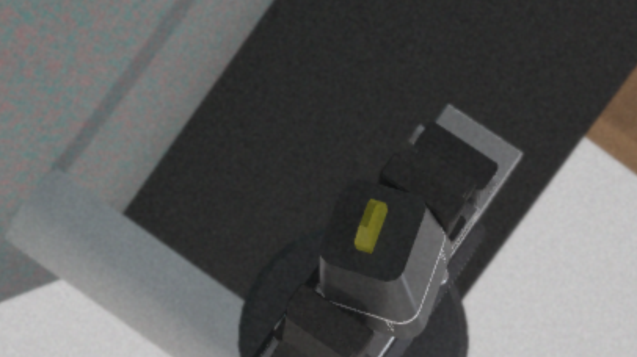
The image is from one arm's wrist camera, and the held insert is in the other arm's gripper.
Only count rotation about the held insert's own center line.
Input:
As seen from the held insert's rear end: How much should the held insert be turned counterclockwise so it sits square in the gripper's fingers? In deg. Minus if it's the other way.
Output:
15
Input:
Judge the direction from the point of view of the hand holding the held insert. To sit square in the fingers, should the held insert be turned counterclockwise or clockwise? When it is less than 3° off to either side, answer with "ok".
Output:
counterclockwise
